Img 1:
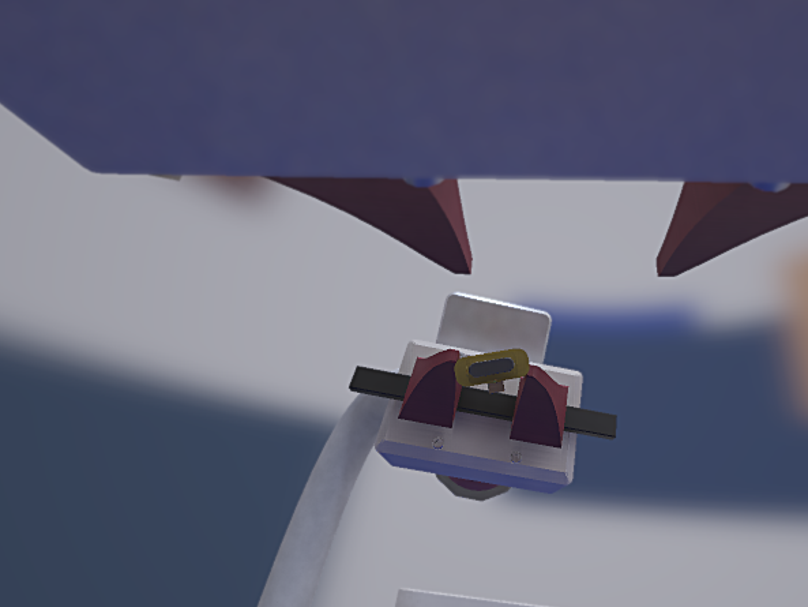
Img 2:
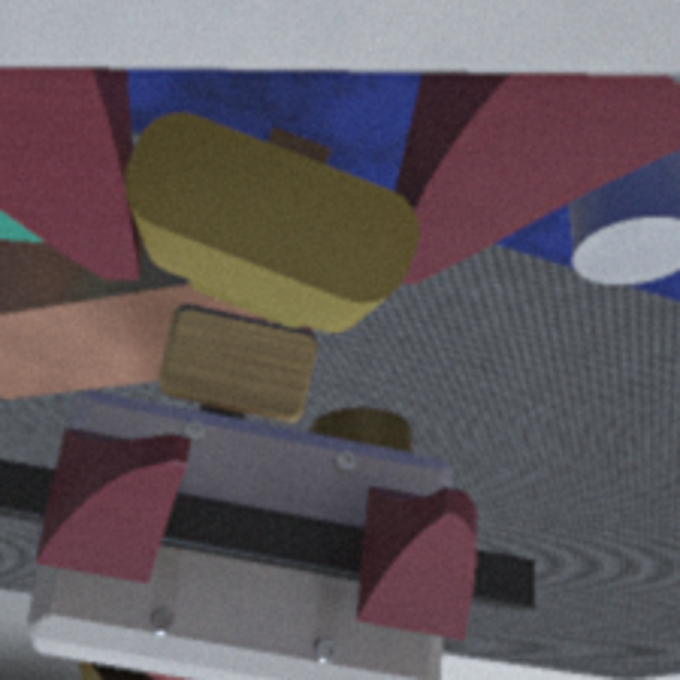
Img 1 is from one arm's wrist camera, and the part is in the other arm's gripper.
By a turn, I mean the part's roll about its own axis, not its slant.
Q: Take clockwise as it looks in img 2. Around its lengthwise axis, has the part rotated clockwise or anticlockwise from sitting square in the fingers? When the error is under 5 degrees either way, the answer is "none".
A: clockwise
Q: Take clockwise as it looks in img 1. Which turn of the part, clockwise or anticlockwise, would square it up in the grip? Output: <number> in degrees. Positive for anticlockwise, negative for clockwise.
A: -20.8
